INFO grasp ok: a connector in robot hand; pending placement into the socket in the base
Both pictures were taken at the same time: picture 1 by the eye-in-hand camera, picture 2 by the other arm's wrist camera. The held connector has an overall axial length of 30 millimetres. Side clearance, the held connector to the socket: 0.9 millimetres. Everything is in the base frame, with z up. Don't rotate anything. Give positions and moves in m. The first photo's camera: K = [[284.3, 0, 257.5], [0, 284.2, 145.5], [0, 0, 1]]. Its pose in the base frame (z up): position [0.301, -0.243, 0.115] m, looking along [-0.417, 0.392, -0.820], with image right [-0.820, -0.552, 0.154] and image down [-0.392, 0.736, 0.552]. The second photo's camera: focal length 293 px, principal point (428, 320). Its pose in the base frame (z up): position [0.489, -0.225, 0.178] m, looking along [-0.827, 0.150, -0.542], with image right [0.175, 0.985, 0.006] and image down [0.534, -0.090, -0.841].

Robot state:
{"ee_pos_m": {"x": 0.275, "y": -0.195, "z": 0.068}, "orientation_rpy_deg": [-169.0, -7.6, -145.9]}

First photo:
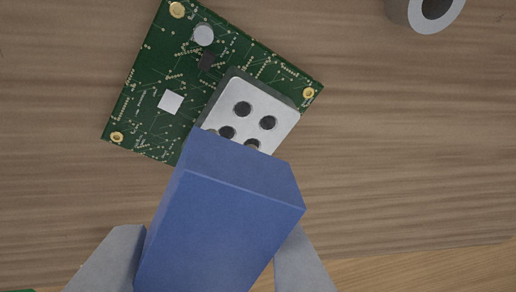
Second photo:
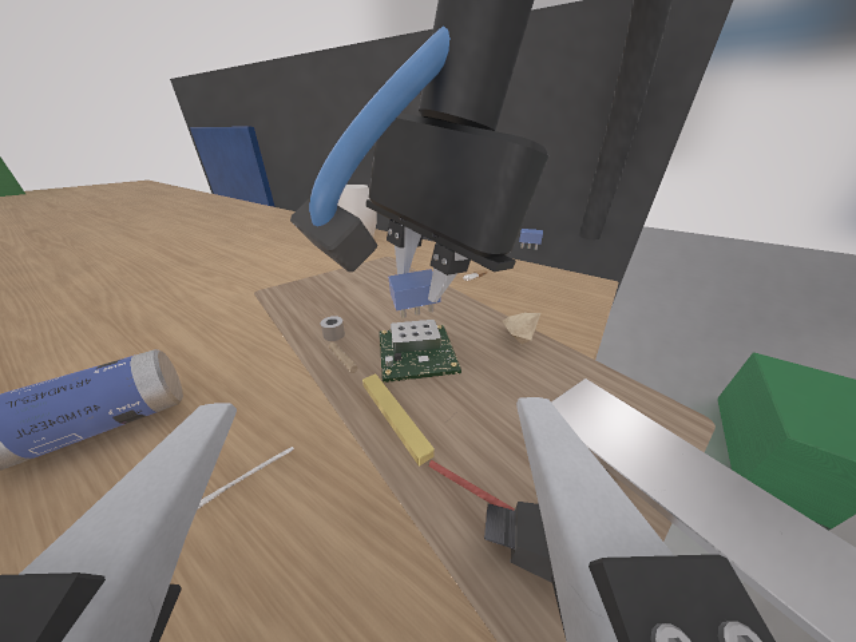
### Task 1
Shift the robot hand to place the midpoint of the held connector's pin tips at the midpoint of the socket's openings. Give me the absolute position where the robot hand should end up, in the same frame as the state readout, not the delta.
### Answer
{"x": 0.262, "y": -0.195, "z": 0.038}

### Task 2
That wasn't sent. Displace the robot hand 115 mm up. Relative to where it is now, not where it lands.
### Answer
{"x": 0.000, "y": 0.000, "z": 0.115}
